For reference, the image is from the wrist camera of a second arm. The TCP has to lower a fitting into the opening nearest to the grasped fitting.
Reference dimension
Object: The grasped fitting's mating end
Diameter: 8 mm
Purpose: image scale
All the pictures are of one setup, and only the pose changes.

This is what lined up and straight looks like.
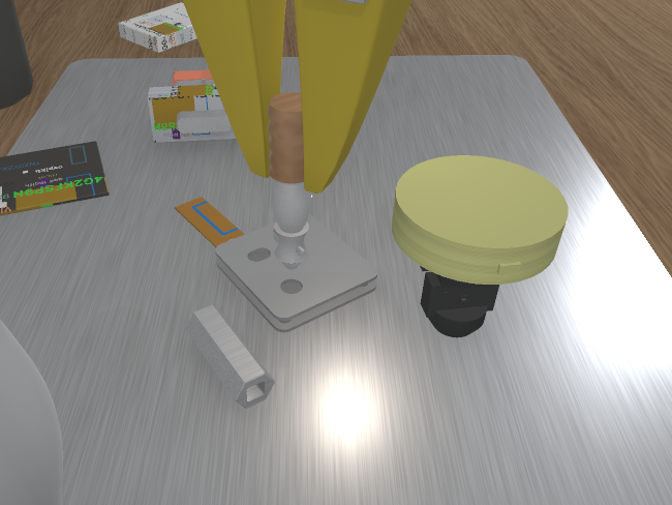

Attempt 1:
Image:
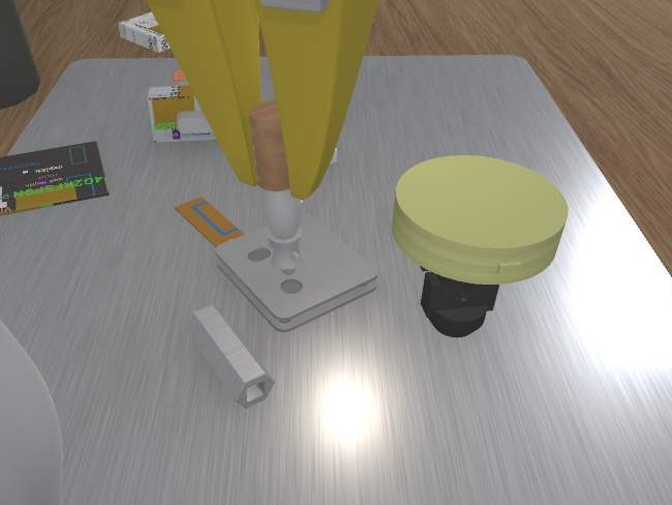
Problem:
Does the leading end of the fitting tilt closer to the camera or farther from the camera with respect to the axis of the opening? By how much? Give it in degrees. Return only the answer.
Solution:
farther, 0.3°

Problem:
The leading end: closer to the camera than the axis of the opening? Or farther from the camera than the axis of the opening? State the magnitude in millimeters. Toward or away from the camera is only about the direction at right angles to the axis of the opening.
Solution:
closer, 0.9 mm

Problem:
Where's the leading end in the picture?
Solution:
(288, 270)

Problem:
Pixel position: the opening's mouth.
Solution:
(291, 286)

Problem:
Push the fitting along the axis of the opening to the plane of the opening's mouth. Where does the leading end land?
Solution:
(288, 287)

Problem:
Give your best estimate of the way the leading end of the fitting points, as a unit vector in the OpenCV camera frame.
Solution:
[0.11, 0.78, 0.62]

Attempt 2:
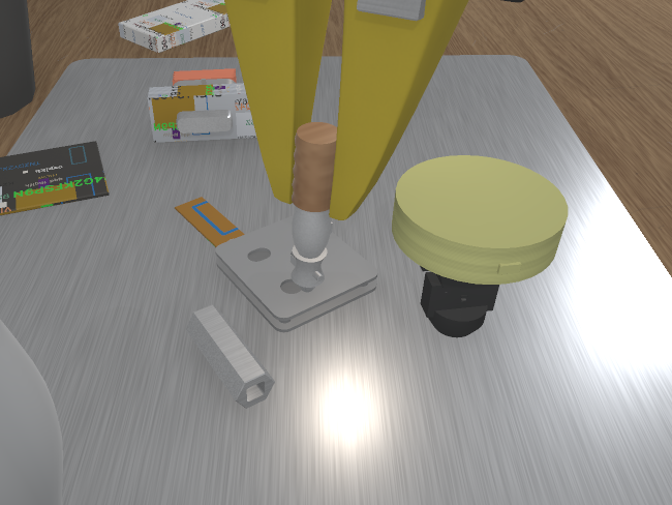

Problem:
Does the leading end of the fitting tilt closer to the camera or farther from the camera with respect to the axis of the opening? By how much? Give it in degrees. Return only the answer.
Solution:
farther, 1.3°

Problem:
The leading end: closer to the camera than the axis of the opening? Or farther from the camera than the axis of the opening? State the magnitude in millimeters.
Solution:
closer, 3.5 mm

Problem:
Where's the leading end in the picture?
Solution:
(306, 287)

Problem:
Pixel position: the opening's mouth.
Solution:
(291, 286)

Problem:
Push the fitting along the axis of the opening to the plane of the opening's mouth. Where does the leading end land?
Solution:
(306, 292)

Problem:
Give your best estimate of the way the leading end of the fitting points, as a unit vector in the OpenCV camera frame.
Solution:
[-0.01, 0.77, 0.64]

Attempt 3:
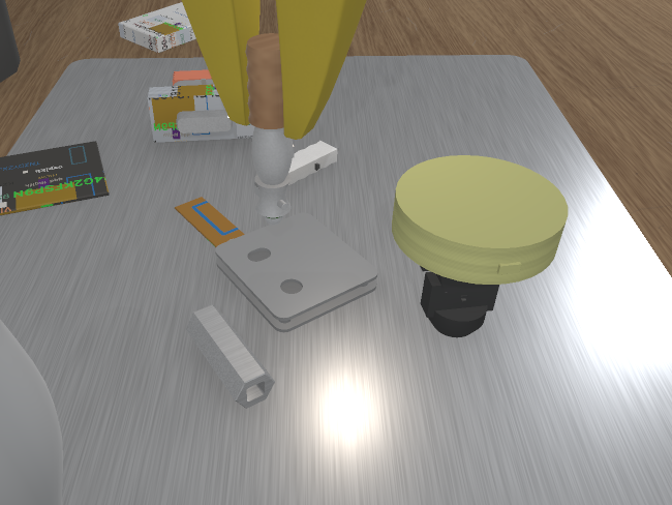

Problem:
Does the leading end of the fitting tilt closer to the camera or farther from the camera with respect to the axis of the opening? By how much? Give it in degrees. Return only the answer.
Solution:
0.0°

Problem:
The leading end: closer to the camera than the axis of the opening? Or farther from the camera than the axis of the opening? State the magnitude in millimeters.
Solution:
farther, 3.5 mm

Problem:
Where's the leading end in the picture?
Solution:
(273, 221)

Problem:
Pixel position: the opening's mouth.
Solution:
(291, 286)

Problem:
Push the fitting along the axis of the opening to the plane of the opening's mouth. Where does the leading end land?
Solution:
(274, 280)

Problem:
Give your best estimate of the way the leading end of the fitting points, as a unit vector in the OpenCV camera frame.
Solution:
[0.03, 0.78, 0.62]
